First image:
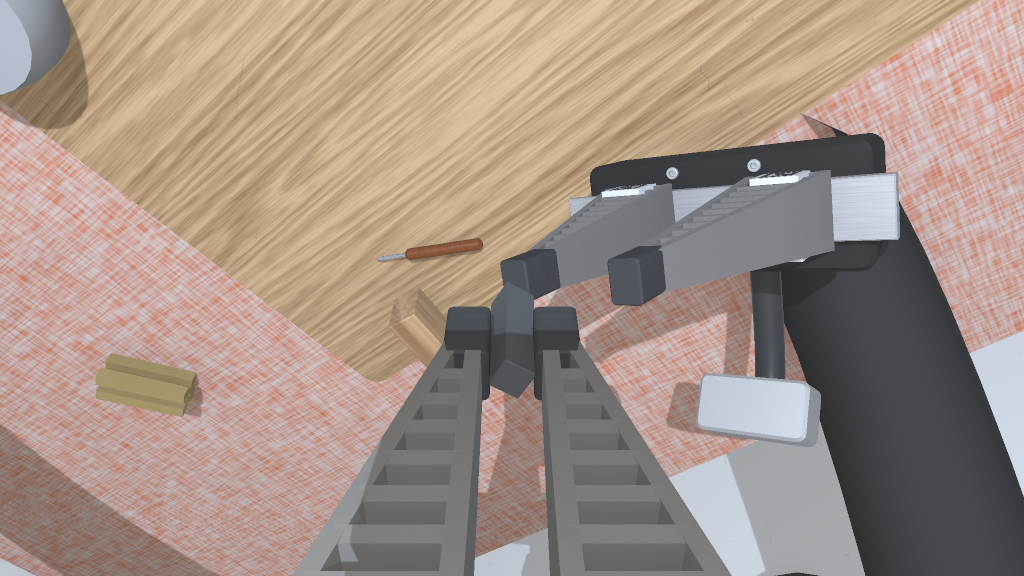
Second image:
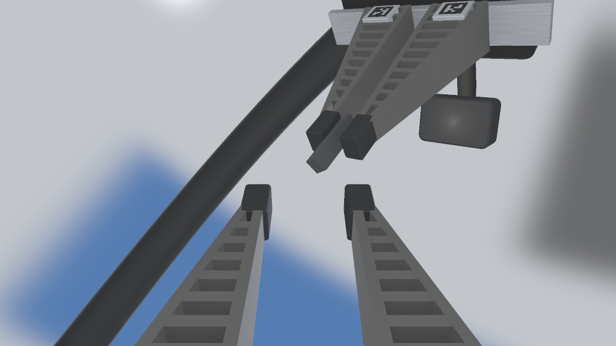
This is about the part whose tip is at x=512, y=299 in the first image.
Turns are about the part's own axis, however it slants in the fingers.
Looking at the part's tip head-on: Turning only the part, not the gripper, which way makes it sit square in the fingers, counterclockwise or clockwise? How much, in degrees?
31 degrees clockwise
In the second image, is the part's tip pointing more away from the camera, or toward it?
Toward
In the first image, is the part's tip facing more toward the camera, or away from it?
Away
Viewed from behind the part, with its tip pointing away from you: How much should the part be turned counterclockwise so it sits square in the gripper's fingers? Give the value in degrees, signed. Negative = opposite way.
31
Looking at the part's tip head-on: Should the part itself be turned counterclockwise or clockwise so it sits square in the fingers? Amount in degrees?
31 degrees clockwise
